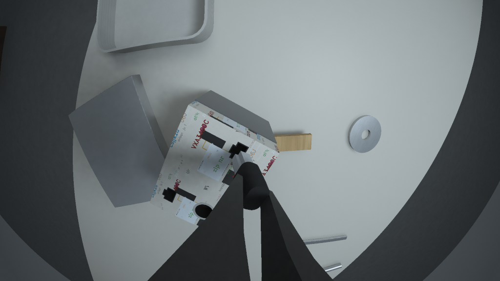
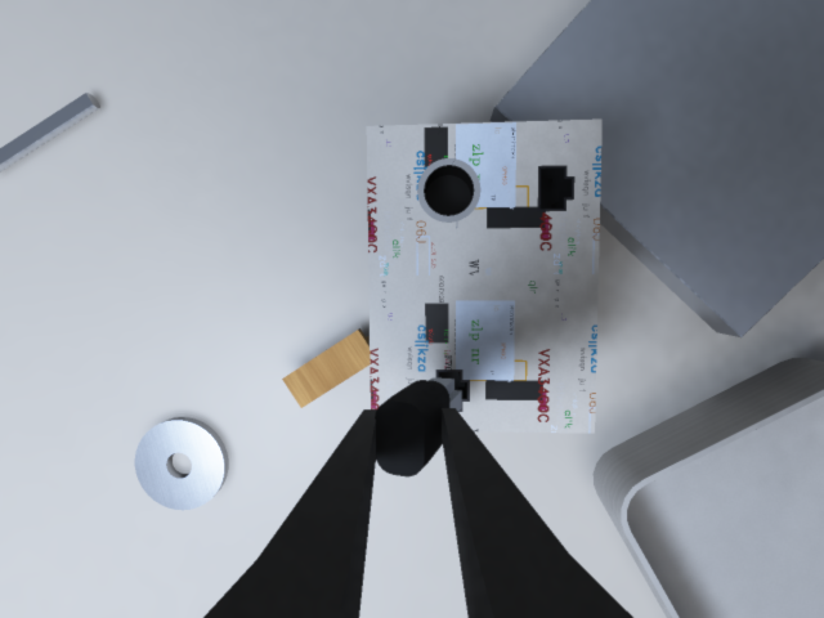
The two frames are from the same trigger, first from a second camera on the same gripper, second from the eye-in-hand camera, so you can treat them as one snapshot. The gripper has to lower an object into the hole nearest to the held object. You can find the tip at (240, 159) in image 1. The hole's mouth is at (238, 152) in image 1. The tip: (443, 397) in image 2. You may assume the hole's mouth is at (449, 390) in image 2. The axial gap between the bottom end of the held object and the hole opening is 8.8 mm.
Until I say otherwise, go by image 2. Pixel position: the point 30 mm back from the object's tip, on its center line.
(409, 429)

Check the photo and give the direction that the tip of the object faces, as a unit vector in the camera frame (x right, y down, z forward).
[0.33, -0.06, 0.94]

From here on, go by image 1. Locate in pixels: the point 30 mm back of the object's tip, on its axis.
(252, 190)

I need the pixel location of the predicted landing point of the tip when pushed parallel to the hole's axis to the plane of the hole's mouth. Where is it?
(241, 153)

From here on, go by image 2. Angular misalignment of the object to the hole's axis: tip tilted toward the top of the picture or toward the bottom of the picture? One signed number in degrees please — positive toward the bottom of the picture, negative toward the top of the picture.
+1

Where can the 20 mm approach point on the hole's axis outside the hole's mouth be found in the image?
(450, 409)

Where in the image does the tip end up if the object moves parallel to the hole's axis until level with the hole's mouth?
(443, 389)

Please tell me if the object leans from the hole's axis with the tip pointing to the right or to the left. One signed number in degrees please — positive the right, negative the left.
+16

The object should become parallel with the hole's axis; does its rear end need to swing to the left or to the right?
right

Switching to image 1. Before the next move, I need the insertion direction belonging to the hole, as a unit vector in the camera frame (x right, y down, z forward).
[-0.02, -0.34, 0.94]

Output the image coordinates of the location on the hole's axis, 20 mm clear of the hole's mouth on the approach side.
(237, 165)
